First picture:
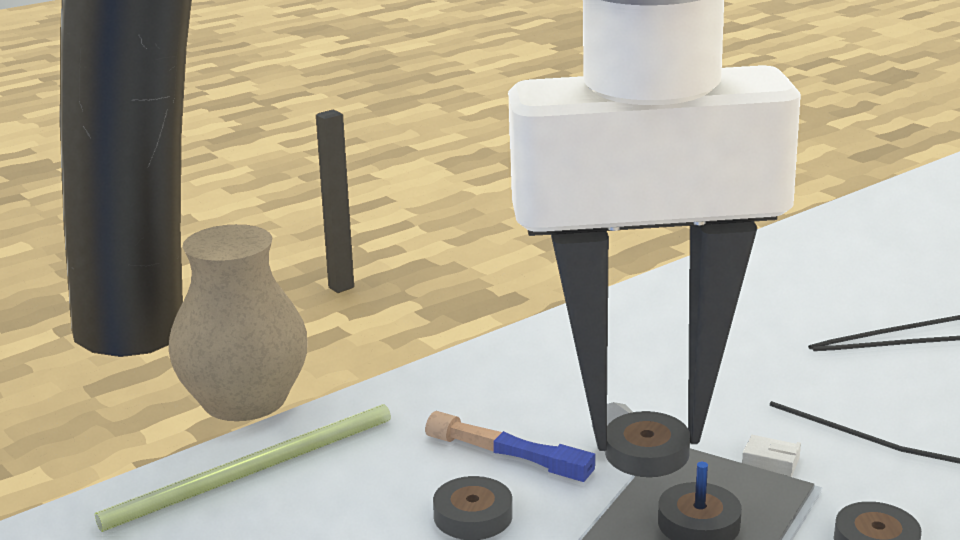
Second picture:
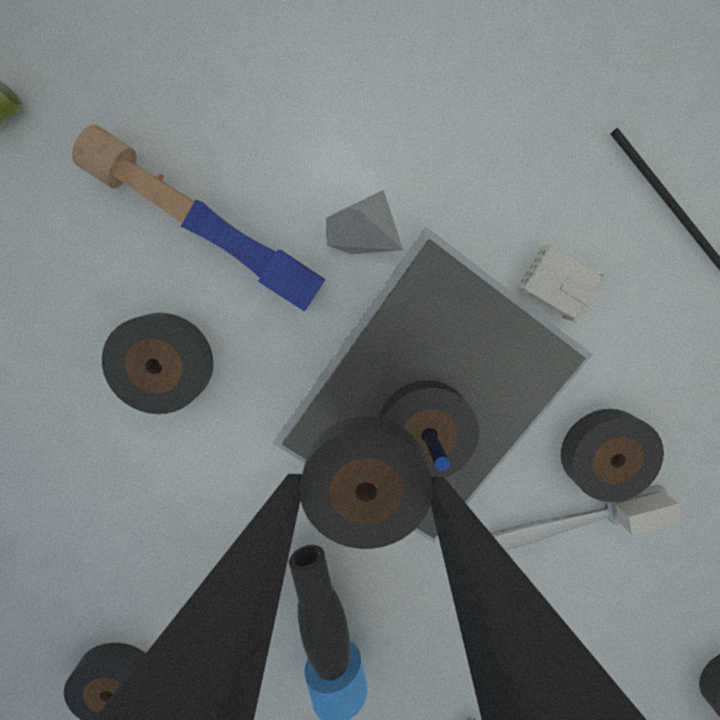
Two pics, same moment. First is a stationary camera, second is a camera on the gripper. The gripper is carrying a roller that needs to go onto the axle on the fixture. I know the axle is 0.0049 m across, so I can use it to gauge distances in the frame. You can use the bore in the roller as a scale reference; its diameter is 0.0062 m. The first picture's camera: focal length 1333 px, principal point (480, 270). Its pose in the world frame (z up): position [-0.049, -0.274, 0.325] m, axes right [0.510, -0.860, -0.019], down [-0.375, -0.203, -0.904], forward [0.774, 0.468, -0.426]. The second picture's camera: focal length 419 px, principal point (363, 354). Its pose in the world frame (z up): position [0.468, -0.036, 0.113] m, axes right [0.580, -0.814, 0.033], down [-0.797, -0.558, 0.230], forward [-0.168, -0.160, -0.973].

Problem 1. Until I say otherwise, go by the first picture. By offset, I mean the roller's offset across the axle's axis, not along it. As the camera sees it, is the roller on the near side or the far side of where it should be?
the near side

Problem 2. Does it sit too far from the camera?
No.

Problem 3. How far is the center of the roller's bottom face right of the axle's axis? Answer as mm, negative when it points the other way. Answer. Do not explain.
-24.7

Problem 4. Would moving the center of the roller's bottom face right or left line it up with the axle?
right
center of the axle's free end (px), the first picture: (702, 464)
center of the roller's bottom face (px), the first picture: (647, 454)
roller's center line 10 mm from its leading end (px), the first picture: (647, 435)
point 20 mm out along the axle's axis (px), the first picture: (704, 426)
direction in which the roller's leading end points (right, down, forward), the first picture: [0.04, 0.90, 0.44]
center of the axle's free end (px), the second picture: (442, 464)
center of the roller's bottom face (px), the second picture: (365, 472)
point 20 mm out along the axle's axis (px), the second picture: (458, 498)
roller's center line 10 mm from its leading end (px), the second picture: (366, 490)
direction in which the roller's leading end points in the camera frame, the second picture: [-0.01, -0.24, 0.97]
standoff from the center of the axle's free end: 6.7 mm
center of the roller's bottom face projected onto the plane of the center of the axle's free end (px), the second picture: (364, 461)
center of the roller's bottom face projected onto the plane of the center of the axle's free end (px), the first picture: (646, 466)
